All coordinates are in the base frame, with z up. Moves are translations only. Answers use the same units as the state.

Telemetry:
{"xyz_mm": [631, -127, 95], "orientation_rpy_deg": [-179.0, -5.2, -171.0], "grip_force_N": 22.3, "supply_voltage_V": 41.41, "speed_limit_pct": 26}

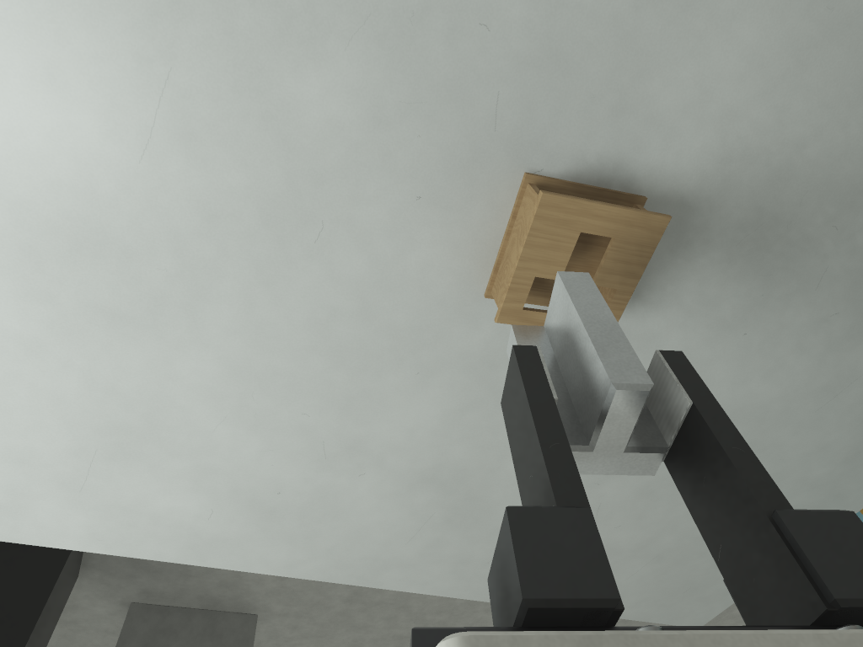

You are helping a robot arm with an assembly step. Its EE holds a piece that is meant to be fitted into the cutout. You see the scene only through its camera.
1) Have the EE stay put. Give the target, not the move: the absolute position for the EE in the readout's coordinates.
[631, -127, 95]
